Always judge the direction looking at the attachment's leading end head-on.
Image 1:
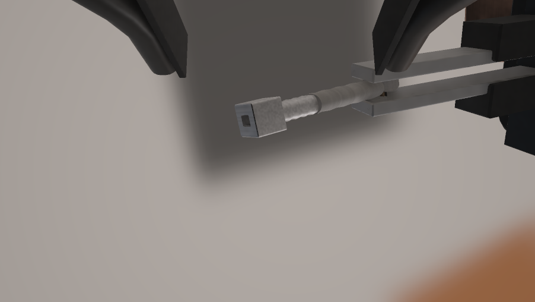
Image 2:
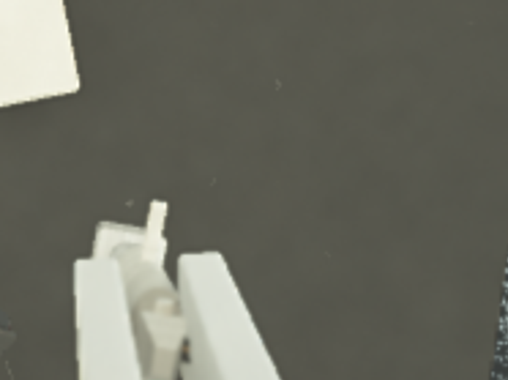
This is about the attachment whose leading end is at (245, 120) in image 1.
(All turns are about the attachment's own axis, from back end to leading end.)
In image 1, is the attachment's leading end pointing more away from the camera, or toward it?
toward

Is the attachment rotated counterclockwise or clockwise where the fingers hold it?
counterclockwise
